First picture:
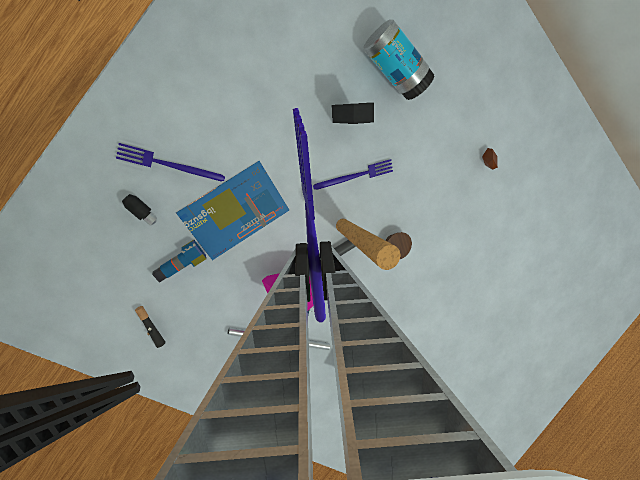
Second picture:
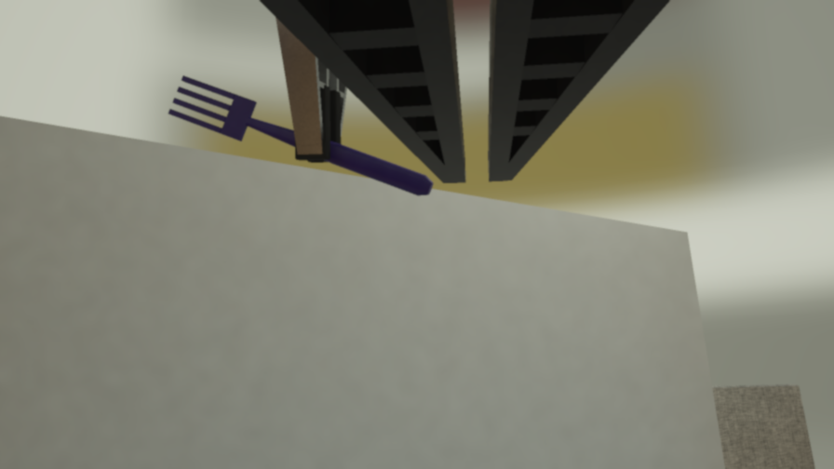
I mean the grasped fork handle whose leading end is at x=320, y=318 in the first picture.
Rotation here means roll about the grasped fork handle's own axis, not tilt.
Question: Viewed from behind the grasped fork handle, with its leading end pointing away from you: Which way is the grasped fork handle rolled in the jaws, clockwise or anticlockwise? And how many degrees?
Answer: anticlockwise, 8°

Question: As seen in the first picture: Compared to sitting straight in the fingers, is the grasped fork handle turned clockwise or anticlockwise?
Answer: anticlockwise
